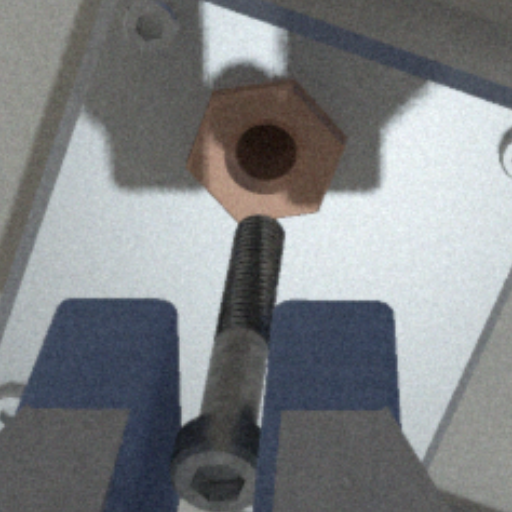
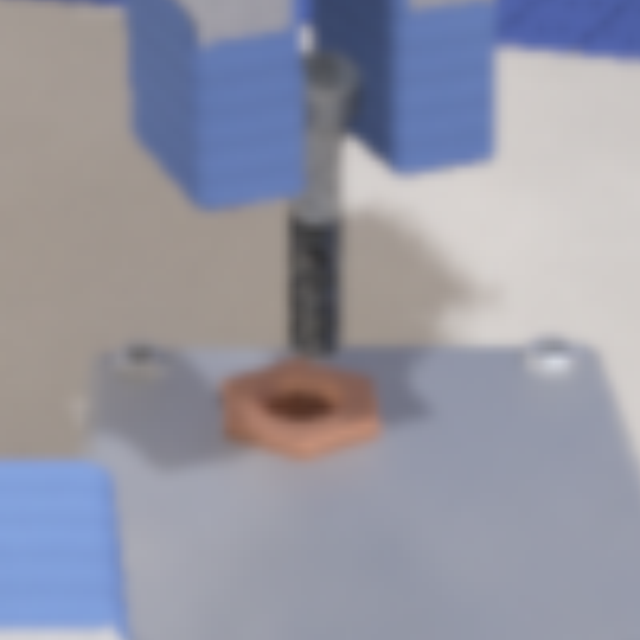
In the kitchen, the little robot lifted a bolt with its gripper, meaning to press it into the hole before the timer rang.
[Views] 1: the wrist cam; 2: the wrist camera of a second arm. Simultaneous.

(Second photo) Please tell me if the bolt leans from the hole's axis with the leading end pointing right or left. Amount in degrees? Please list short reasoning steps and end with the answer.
Leading end at [314, 344]
20 mm back along its center line: [315, 165]
If it were straight, that would be at [308, 144]
The difference has a component of 5.8 px right
At about 11.44 px/mm, that's 5.8 / 11.44 = 0.5 mm
Its rear end leans asin(0.5 / 20) = 1° that way, so its leading end points left
Answer: 1° left

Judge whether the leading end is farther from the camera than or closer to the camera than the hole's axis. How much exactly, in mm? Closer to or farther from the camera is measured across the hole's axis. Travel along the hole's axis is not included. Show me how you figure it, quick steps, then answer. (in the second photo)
The second photo: leading end at [314, 344], hole at [299, 398]
The first photo: leading end at [260, 233], hole at [265, 157]
Let g be the gap along the axis, d the offset away from the second photo's camera, and s the offset to the right in the second photo
s ≈ 1.6 mm
In the second photo it looks 4.8 mm out along the axis: 0.87 g + 0.5 d = 4.8
In the first photo it looks 7.3 mm out along the axis: 0.43 g - 0.88 d + 0.22 s = 7.3
Solving: g = 7.9 mm, d = -4.1 mm
Answer: 4.1 mm closer

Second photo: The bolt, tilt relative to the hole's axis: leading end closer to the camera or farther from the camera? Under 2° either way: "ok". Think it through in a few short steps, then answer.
If it were straight, the bolt would be seen about 61° from end-on
It's seen about 50° from end-on
Its rear end leans 61 - 50 = 11° closer to the camera, so its leading end points farther from the camera
Answer: Farther
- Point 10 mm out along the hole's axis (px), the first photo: [259, 202]
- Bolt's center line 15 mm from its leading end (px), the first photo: [241, 344]
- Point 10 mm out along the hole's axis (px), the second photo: [296, 303]
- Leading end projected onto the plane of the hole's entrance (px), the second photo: [316, 420]
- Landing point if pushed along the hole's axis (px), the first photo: [265, 195]

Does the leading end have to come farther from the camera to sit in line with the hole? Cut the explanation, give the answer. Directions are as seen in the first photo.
No

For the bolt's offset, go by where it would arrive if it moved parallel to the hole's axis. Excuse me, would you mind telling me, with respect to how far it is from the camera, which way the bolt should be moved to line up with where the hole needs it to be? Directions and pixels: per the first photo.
Nearer the camera
